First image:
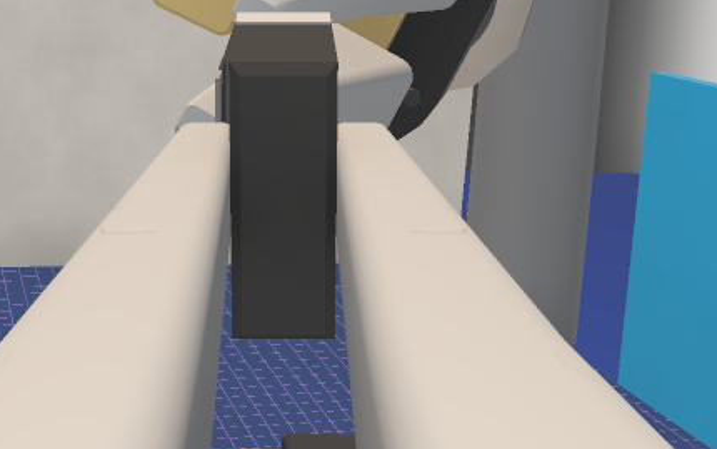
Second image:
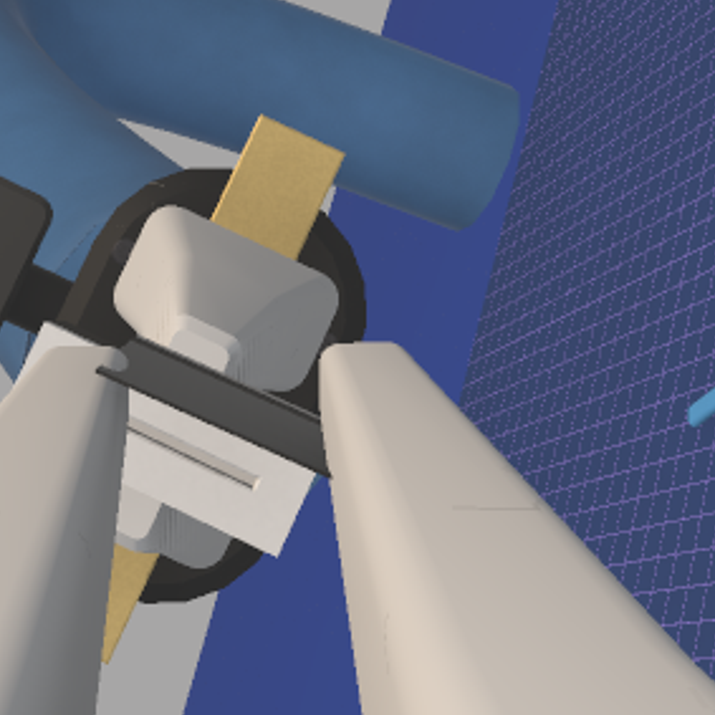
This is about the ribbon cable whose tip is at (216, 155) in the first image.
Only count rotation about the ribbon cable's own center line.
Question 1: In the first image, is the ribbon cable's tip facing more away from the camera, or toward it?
Toward
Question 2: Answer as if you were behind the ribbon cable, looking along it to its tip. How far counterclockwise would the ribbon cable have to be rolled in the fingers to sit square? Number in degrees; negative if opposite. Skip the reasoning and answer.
25
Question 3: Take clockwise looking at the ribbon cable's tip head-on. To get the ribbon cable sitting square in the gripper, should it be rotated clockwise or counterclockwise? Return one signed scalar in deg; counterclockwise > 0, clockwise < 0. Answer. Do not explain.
-25
